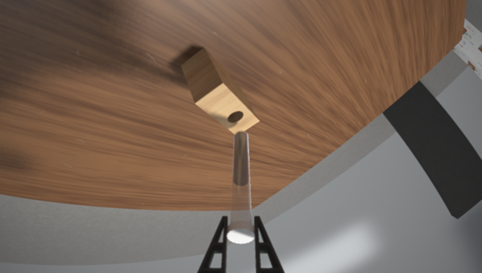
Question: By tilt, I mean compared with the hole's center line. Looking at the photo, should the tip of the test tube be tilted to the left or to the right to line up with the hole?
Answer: To the left.

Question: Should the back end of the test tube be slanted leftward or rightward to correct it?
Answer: It should be slanted rightward.

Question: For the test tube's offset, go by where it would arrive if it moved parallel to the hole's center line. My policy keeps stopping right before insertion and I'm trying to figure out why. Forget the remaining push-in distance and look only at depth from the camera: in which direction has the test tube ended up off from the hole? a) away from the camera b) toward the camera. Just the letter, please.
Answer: a

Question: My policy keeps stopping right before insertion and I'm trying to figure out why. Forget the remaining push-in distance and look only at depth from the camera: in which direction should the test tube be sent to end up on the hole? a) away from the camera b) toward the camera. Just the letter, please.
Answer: b

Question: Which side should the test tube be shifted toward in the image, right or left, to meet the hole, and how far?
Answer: Right, 2.7 mm

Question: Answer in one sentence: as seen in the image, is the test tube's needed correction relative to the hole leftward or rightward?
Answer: Its needed correction is rightward.

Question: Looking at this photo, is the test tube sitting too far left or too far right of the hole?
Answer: It's sitting too far left.

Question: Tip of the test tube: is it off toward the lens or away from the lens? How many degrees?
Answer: Away from the lens, 28°

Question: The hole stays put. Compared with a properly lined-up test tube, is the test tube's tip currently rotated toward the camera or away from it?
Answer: The tip is rotated 28° away from the camera.
